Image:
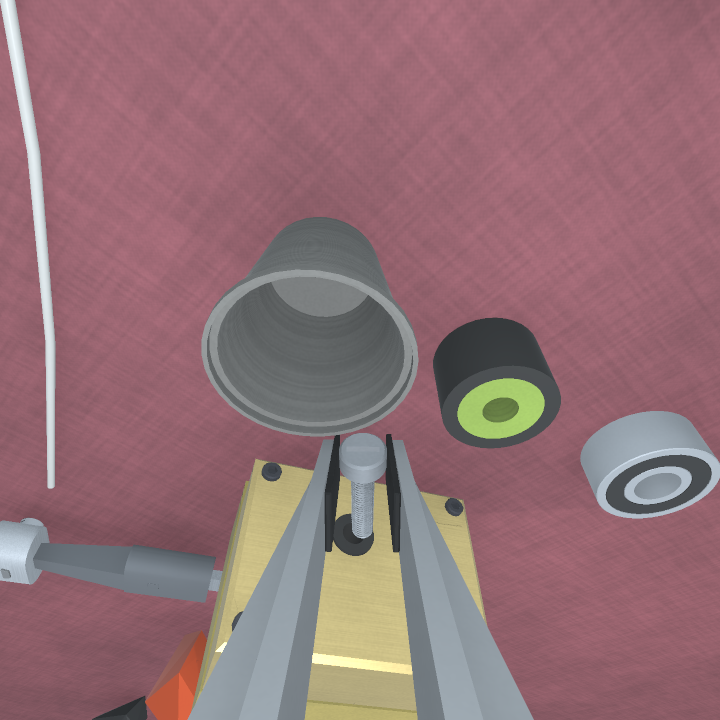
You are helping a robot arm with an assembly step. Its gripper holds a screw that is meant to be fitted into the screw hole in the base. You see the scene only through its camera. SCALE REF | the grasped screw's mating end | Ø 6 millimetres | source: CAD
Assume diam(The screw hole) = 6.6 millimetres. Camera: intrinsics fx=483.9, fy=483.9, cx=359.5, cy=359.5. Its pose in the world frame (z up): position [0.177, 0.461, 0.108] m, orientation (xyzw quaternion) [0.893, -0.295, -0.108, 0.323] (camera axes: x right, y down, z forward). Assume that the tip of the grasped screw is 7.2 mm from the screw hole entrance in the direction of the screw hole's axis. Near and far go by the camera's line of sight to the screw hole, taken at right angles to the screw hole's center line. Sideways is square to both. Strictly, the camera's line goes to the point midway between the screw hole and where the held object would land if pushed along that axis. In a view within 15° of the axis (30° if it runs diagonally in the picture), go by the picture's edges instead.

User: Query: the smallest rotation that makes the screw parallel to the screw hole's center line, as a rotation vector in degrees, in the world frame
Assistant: [0, -1, -18]
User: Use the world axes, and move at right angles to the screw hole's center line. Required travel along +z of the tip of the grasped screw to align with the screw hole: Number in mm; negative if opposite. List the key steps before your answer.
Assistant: Move right ≈ -1.6 mm, along [0.52, -0.73, 0.45]
Move to the far side ≈ 2.3 mm, along [0.26, -0.37, -0.89]
z: -1.6 × 0.45 + 2.3 × -0.89 = -2.8 mm
=> -2.8
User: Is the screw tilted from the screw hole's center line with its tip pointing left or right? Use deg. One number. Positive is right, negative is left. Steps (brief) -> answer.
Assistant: Tip at (362, 529)
30 mm back along its center line: (362, 459)
If it were straight, that would be at (400, 464)
The difference has a component of 35.2 px left
At about 4.21 px/mm, that's 35.2 / 4.21 = 8.4 mm
Its tail end leans asin(8.4 / 30) = 16° that way, so its tip points right
=> 16
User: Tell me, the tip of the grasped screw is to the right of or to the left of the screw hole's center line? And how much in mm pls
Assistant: right, 1.6 mm
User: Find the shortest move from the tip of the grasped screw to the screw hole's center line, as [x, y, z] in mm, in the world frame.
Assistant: [-0.2, 0.3, -2.8]
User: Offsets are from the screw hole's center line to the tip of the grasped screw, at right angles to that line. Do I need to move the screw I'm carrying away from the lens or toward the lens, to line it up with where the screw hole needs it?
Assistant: I need to move it away from the lens.
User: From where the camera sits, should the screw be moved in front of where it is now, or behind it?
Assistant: behind
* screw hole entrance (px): (353, 533)
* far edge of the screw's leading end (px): (366, 520)
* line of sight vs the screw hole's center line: 35°
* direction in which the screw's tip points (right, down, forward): [0.00, 0.78, 0.63]
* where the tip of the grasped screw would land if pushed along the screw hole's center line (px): (354, 542)
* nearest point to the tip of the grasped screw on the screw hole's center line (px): (361, 520)
